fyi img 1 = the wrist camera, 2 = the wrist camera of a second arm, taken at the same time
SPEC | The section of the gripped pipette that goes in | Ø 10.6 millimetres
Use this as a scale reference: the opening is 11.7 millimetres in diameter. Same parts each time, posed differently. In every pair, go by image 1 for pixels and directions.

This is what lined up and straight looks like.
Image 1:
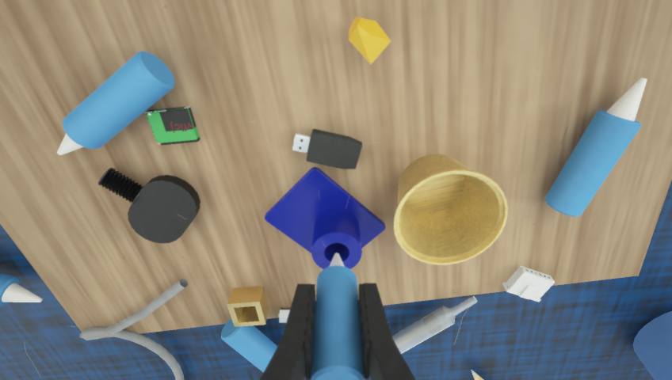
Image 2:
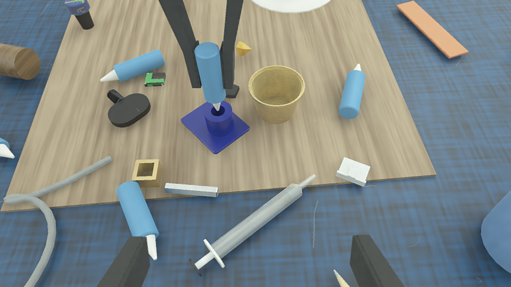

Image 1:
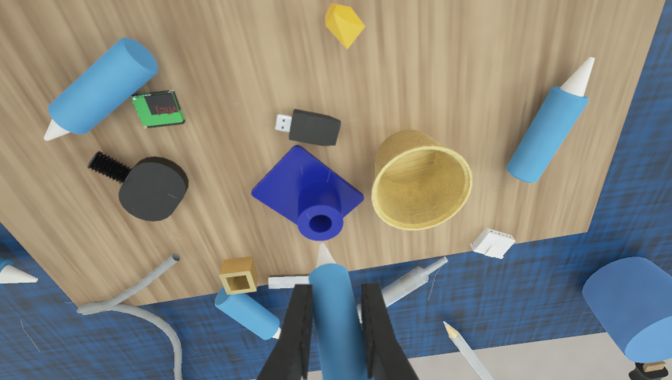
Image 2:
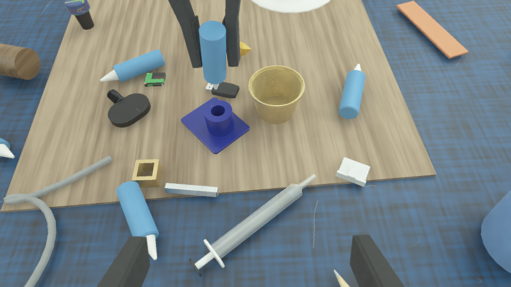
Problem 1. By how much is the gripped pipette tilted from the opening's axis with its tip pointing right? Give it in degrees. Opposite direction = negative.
-6
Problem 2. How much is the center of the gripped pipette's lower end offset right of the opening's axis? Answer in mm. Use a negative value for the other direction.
0

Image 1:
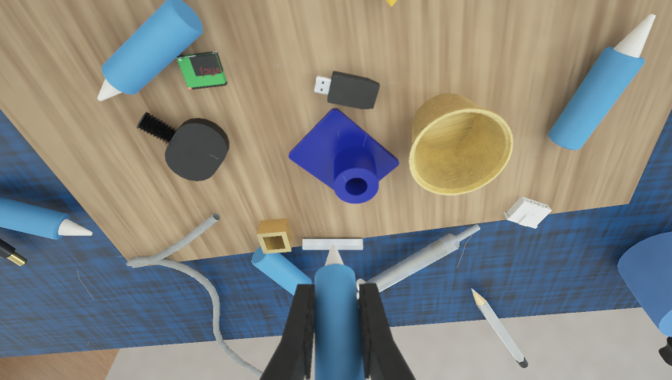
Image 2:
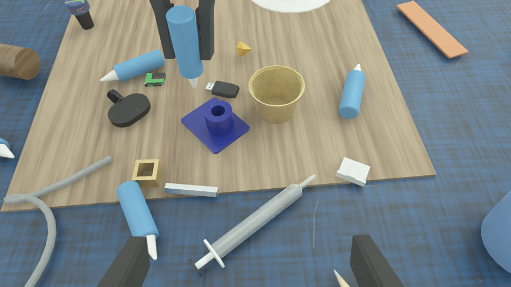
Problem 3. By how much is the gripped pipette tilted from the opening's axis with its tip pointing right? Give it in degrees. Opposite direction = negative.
-2
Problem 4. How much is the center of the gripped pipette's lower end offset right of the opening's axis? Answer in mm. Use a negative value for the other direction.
-12

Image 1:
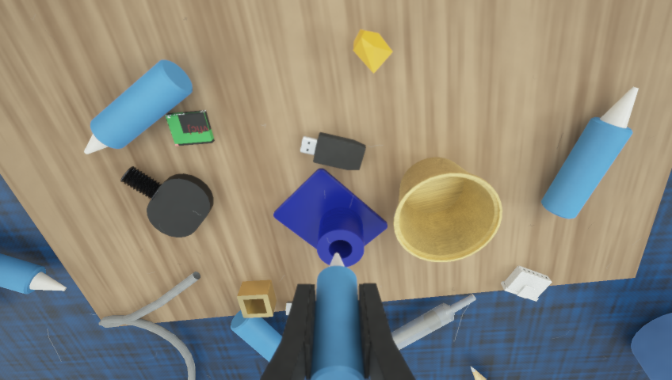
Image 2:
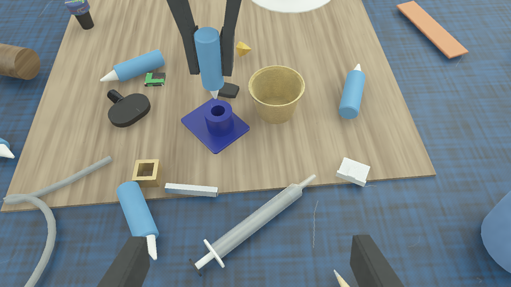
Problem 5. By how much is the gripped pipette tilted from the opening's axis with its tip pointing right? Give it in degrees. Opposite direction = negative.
-2
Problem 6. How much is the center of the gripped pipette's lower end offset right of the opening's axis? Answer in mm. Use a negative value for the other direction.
-2
